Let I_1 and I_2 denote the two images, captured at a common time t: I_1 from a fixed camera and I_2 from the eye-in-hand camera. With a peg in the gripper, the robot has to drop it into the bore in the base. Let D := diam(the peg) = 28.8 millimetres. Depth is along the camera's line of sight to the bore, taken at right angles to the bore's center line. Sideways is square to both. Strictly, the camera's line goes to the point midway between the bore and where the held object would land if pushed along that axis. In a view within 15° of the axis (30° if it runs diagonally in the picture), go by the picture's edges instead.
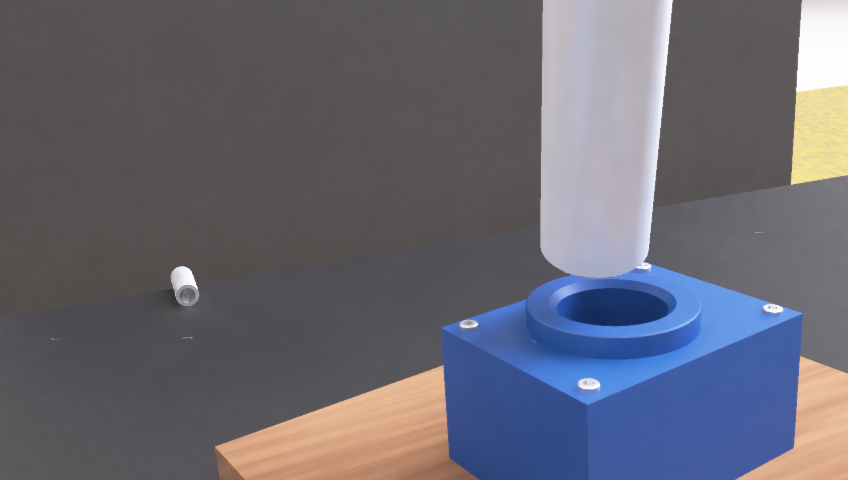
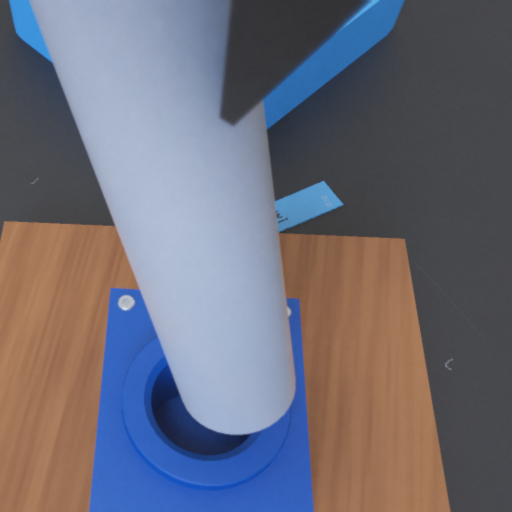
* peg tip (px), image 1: (593,250)
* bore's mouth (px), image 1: (611,301)
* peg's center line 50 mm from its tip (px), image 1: (602,82)
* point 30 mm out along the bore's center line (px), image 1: (611,193)
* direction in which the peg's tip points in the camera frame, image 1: [0.06, 0.81, 0.58]
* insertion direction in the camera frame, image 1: [0.07, 0.95, 0.31]
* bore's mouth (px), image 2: (205,399)
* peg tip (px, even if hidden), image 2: (237,386)
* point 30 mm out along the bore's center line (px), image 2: (217,358)
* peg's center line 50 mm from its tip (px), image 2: (205,261)
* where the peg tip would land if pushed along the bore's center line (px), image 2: (230,402)
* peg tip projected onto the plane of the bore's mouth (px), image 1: (594,294)

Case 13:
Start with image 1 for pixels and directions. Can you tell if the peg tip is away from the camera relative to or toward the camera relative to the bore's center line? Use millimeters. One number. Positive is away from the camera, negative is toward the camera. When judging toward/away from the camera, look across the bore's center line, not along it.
+5.1

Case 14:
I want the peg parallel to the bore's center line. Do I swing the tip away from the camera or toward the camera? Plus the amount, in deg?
toward, 17°

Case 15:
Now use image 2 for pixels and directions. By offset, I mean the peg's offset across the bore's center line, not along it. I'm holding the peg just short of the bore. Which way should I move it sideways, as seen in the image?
Left.

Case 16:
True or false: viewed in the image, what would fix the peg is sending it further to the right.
False
